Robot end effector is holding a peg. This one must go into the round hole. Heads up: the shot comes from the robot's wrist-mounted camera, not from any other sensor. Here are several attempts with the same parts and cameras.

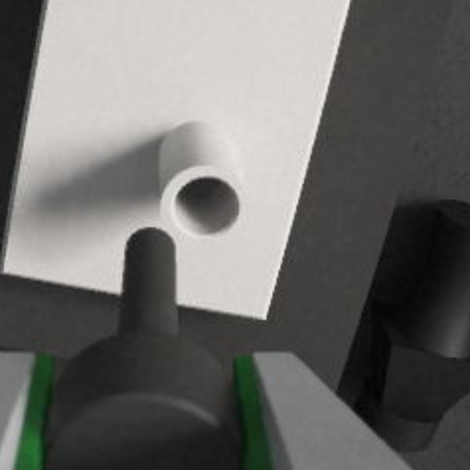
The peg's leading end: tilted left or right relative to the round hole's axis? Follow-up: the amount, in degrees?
1 degree right
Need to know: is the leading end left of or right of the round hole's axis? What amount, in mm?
8.1 mm left
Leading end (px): (150, 250)

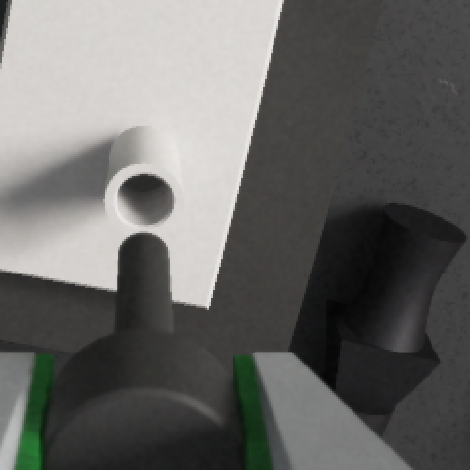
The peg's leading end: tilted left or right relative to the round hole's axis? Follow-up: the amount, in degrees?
0 degrees
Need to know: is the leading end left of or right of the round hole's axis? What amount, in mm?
0.0 mm
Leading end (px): (143, 255)

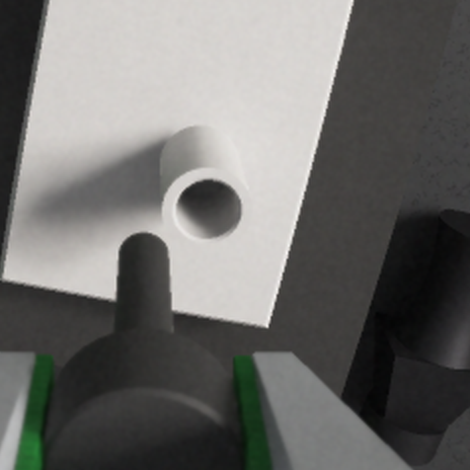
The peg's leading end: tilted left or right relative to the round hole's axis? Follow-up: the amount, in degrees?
0 degrees
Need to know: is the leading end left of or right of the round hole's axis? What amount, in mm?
9.3 mm left
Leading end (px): (143, 255)
